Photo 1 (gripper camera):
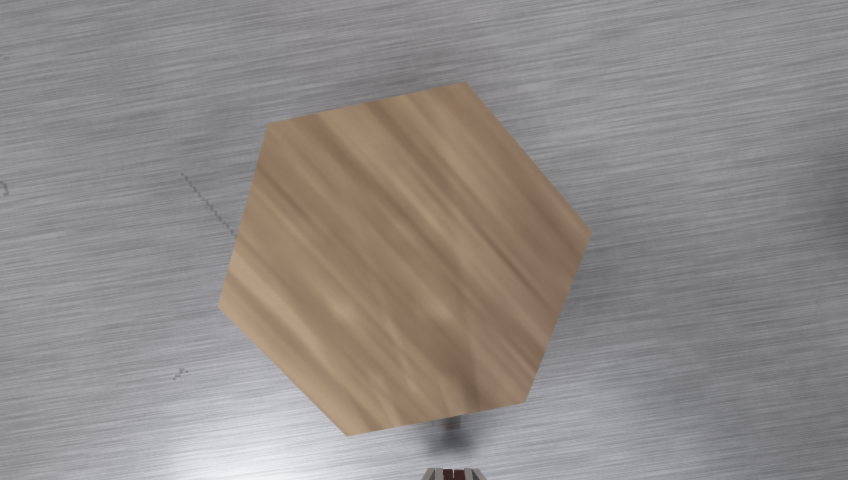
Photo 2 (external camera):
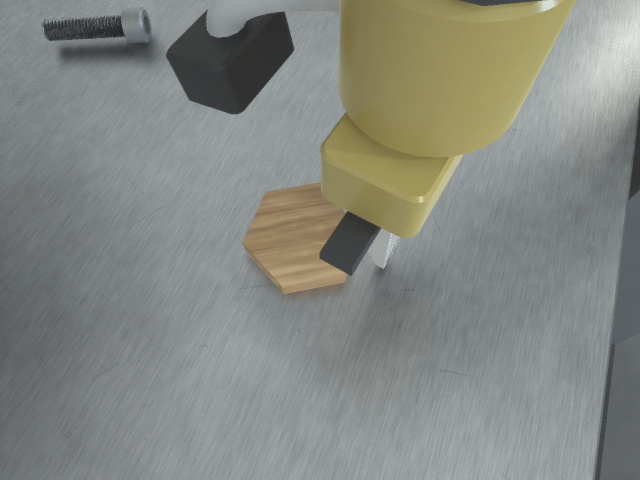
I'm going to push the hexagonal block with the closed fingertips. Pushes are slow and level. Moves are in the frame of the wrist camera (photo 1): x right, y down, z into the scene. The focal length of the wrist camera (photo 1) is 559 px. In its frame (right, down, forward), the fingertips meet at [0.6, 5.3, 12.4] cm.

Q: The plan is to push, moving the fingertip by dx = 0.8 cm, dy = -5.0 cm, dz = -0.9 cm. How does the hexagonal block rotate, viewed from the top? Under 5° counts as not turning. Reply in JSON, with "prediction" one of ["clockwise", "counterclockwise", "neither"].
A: {"prediction": "counterclockwise"}
